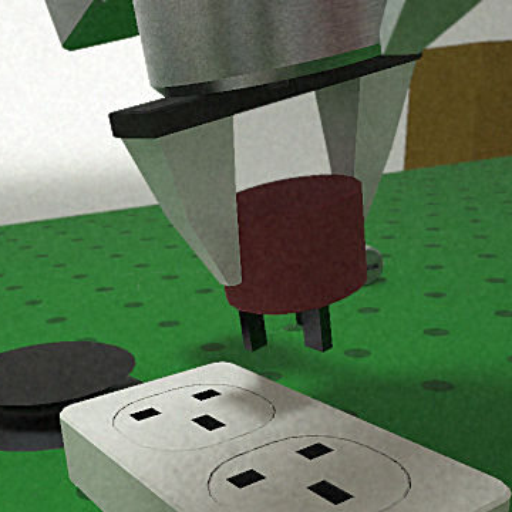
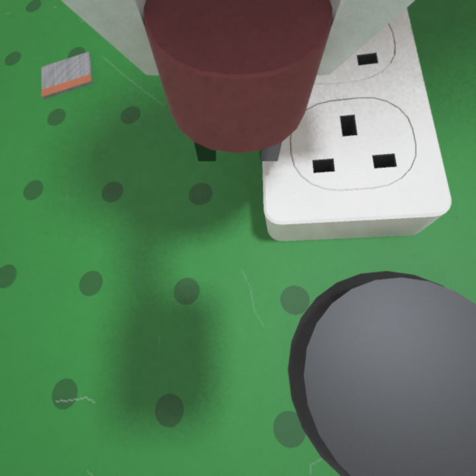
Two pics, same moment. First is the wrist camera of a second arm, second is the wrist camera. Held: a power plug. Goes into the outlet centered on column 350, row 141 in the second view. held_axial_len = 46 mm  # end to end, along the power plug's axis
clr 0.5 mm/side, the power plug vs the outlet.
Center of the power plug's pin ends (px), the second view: (238, 134)
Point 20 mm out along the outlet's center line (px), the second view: (363, 104)
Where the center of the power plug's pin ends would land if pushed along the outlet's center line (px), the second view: (242, 152)
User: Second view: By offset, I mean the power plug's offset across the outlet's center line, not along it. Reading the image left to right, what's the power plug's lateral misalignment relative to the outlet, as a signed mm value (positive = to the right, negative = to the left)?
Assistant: -42.0 mm
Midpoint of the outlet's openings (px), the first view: (193, 414)
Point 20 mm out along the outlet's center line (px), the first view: (189, 349)
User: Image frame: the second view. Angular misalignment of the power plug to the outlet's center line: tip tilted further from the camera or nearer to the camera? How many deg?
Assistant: Nearer, 1.1 deg
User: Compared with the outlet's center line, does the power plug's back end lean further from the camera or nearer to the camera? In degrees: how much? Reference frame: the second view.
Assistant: Further, 1.1 deg
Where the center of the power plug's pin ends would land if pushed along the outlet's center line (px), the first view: (301, 377)
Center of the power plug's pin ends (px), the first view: (302, 342)
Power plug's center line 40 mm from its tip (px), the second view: (238, 30)
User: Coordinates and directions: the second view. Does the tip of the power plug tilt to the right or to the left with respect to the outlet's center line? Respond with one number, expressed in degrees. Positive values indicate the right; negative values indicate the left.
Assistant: -8.8
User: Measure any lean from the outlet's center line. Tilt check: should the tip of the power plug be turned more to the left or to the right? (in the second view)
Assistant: right
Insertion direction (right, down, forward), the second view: [0.15, 0.29, 0.94]
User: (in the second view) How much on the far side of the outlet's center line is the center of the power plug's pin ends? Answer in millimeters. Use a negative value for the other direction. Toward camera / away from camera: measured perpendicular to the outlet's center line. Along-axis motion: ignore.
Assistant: -4.8
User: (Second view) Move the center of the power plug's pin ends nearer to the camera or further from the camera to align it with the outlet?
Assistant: Further
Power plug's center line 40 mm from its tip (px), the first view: (287, 214)
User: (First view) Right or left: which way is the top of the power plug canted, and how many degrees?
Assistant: Left, 6.9 degrees
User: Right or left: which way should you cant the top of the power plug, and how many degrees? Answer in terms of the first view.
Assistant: Right, 6.9 degrees
